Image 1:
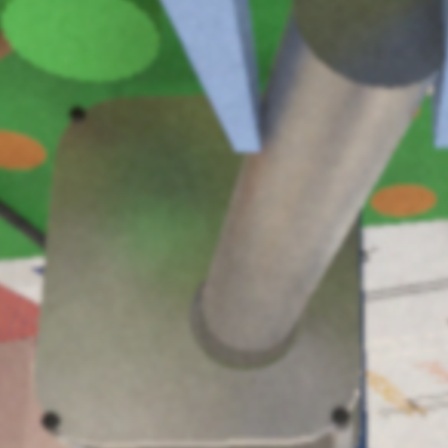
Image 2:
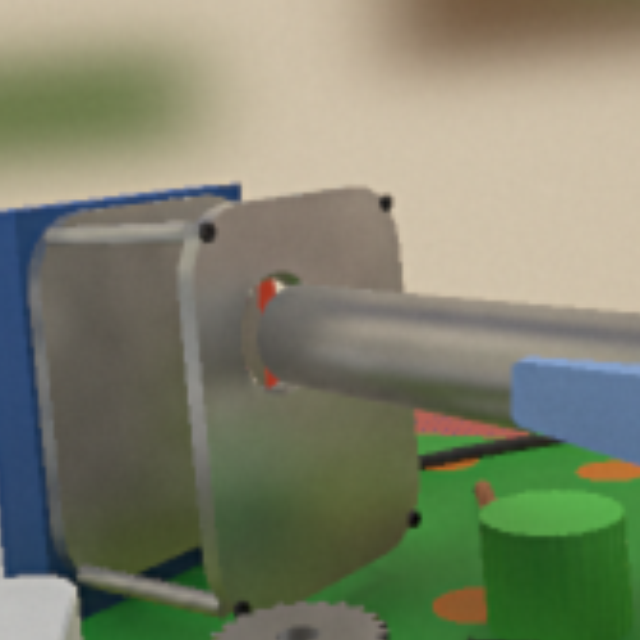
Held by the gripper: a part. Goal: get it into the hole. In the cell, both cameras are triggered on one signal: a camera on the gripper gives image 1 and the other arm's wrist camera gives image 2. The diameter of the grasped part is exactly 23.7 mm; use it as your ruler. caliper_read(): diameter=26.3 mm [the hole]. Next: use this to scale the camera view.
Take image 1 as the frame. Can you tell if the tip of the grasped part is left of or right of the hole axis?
Right
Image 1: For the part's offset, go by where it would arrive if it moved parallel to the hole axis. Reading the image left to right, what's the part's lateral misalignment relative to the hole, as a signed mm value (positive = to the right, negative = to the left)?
+1.2 mm
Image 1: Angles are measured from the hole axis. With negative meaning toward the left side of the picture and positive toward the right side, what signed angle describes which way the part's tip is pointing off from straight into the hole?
-15°
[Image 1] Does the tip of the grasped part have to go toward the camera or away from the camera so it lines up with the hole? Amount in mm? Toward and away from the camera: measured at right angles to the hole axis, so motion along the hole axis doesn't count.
Away, 0.5 mm
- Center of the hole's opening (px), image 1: [247, 314]
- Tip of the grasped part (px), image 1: [249, 305]
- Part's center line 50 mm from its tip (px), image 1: [289, 213]
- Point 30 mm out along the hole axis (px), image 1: [232, 266]
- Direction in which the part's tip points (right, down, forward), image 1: [-0.23, 0.34, 0.91]
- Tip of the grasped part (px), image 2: [298, 334]
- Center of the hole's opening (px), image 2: [281, 333]
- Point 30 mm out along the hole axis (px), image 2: [383, 336]
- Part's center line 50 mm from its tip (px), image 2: [442, 354]
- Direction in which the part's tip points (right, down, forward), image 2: [-0.58, 0.02, 0.81]
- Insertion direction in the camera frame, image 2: [-0.77, 0.05, 0.63]
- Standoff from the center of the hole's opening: 6.4 mm
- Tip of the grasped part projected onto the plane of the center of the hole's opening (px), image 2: [278, 333]
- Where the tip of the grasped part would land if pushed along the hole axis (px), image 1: [252, 314]
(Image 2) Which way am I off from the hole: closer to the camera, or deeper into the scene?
Closer to the camera.
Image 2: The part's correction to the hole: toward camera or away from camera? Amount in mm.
Away from camera, 1.3 mm.
